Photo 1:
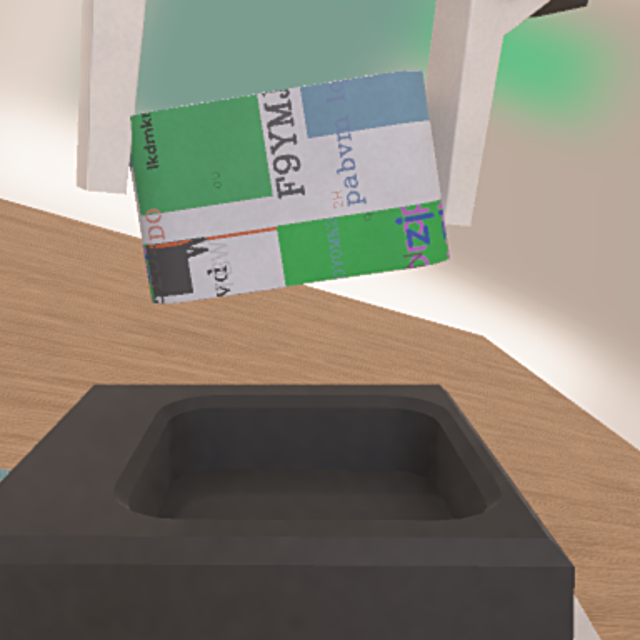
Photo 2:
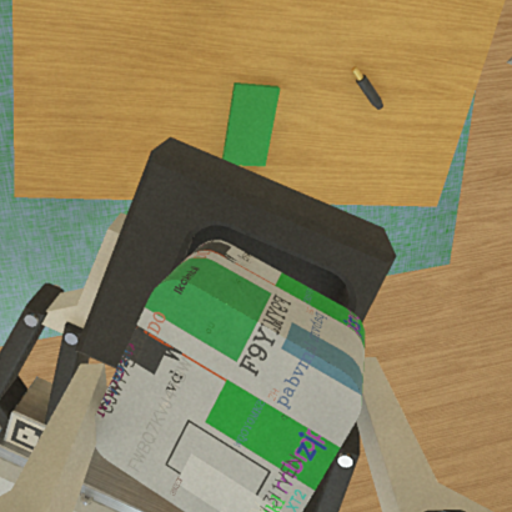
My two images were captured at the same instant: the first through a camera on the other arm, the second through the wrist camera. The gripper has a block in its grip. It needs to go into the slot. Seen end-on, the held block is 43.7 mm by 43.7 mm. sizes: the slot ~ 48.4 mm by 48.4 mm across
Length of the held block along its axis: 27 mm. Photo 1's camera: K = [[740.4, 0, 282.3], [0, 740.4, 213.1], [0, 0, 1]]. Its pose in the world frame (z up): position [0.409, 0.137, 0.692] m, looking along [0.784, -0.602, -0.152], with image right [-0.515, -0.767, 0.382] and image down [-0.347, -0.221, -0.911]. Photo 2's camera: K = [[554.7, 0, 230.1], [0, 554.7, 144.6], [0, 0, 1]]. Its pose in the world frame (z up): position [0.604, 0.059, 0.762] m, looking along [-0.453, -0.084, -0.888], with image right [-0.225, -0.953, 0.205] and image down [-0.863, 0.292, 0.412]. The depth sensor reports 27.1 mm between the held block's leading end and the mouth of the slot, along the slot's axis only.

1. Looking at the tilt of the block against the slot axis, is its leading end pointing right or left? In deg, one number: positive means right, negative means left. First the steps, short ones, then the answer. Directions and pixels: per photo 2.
Leading end at (248,352)
20 mm back along its center line: (225,399)
If it were straight, that would be at (239,406)
The difference has a component of 14.5 px left
At about 4.95 px/mm, that's 14.5 / 4.95 = 2.9 mm
Its rear end leans asin(2.9 / 20) = 8° that way, so its leading end points right
Answer: 8
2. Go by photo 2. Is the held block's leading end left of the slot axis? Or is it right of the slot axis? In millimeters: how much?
right, 1.7 mm
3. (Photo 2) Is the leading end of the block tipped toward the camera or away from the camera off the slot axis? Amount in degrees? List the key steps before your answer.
Leading end at (248,352)
20 mm back along its center line: (225,399)
If it were straight, that would be at (239,406)
The difference has a component of 3.4 px toward the camera
At about 4.38 px/mm, that's 3.4 / 4.38 = 0.8 mm
Its rear end leans asin(0.8 / 20) = 2° that way, so its leading end points away from the camera
Answer: away, 2 degrees
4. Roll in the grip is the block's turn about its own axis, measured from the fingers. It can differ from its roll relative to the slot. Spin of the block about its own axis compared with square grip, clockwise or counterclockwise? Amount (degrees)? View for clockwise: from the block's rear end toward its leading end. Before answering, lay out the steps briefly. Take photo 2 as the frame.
Across its leading end, its midline runs from (169,306) to (331,401)
Square in the fingers, that would run from (162,344) to (341,361)
So it's rolled about 27° clockwise
Answer: clockwise, 27 degrees
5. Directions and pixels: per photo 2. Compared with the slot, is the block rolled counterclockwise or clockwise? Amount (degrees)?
clockwise, 2 degrees
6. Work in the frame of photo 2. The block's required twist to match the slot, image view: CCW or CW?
CCW
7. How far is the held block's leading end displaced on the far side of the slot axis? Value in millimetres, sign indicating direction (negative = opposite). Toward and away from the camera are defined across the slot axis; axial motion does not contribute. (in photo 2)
-7.9
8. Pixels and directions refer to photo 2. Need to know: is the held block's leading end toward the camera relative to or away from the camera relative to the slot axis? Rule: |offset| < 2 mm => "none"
toward
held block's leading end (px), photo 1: (302,266)
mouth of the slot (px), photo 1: (304,443)
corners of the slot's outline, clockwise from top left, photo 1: (175,397), (430,398), (502,513), (113,512)
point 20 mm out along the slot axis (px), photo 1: (304,317)
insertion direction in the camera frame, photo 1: [0.00, 1.00, 0.05]
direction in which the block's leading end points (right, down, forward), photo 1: [0.15, 0.99, 0.04]
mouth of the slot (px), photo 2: (246,324)
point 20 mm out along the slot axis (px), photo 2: (239,363)
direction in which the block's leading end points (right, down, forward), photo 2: [0.26, -0.12, 0.96]
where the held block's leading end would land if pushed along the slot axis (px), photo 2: (256,300)
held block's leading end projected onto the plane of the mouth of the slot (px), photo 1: (302,426)
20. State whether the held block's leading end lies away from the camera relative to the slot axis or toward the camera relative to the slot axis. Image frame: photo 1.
away
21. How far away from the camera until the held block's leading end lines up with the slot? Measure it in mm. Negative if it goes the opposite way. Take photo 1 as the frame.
-8.0
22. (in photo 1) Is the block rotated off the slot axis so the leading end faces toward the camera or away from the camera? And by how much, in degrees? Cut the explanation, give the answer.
0 degrees
